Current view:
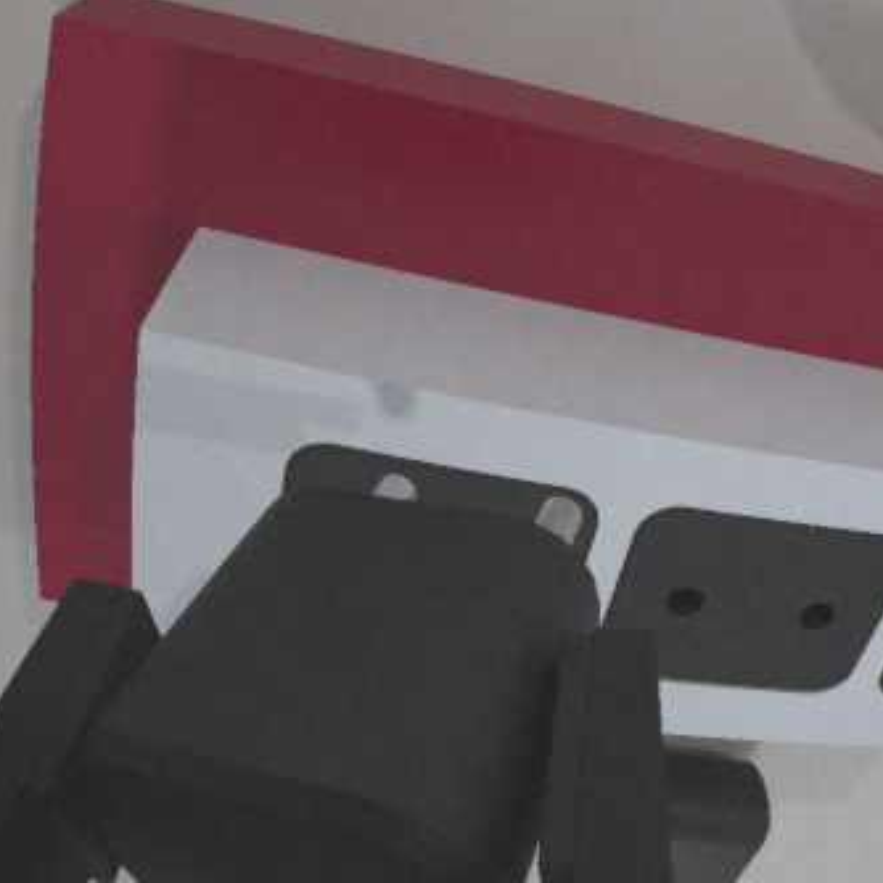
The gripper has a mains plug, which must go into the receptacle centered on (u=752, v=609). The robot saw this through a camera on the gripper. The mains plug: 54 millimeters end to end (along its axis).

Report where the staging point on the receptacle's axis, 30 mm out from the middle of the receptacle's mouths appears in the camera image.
[803, 783]

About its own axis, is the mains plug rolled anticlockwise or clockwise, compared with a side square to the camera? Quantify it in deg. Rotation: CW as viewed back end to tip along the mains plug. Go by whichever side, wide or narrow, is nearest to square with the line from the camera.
anticlockwise, 28.1°

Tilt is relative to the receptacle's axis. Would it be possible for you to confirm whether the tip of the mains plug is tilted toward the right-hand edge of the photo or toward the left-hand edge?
It is tilted toward the right-hand edge.

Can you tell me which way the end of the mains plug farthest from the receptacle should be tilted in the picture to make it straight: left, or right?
Right

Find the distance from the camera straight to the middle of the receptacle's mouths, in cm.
15.0 cm

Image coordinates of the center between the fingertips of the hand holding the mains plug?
[357, 665]

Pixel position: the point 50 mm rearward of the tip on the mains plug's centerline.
[286, 849]

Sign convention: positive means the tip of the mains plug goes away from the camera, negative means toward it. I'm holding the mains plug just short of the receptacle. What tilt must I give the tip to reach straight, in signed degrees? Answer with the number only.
-5.8

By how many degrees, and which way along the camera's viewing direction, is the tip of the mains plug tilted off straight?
5.8° away from the camera

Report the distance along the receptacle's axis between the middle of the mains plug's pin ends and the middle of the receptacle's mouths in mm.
8.7 mm

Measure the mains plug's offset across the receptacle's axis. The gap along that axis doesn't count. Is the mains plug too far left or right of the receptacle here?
left

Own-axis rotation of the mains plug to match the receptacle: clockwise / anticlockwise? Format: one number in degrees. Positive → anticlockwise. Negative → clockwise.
-16.3

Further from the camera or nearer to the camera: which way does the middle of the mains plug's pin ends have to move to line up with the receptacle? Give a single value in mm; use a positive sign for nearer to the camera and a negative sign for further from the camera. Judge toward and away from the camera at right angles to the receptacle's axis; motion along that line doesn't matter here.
-32.0

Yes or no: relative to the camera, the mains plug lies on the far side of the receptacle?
No

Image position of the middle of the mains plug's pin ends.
[479, 499]

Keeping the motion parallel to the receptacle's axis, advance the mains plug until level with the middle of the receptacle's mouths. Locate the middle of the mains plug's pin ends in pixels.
[480, 453]

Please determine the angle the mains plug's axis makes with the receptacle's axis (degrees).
17.7°
